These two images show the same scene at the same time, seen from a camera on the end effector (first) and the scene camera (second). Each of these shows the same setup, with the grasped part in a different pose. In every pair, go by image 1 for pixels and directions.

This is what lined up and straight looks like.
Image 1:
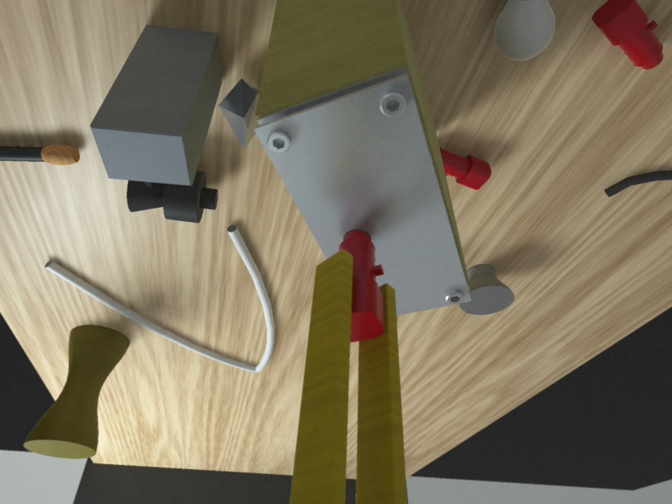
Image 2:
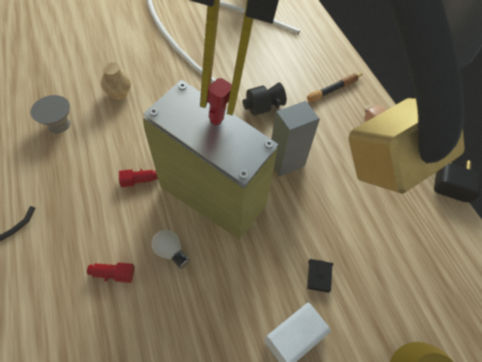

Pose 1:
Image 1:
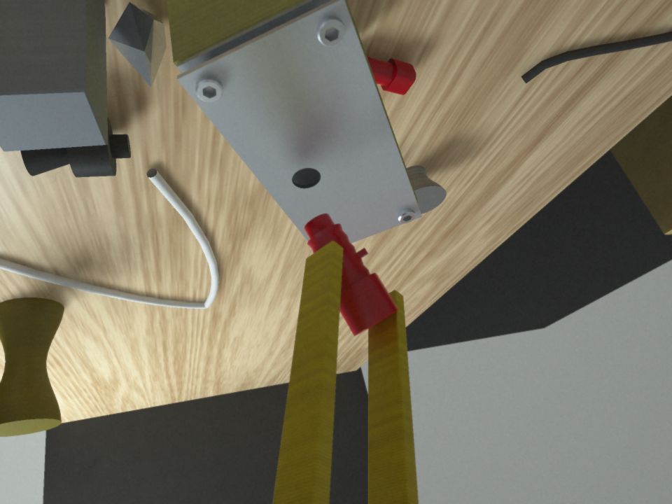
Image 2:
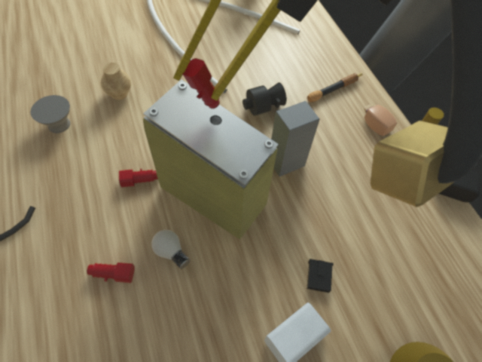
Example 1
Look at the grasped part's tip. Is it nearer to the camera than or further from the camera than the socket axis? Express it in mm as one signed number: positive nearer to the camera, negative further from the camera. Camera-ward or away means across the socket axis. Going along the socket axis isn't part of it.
-3.8
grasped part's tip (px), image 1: x=316, y=221
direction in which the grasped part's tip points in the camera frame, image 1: [-0.50, -0.84, 0.21]
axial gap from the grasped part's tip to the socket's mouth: 15.2 mm
